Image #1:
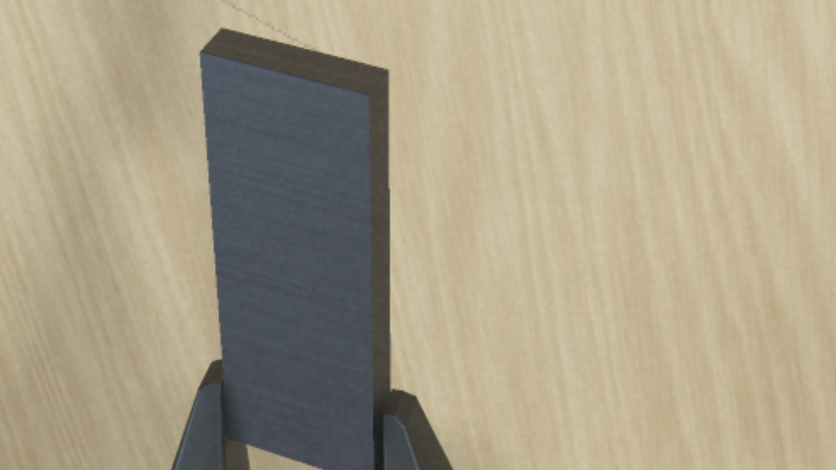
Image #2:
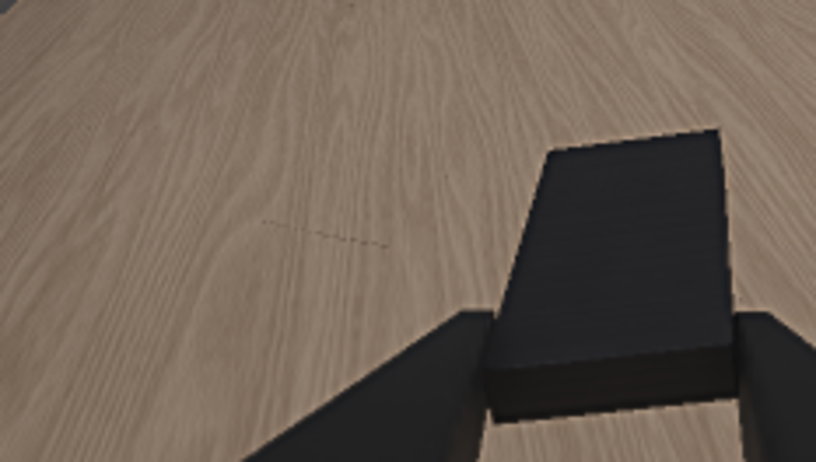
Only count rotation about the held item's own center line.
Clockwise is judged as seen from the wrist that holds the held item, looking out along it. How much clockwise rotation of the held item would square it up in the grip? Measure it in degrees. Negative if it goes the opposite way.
8.2
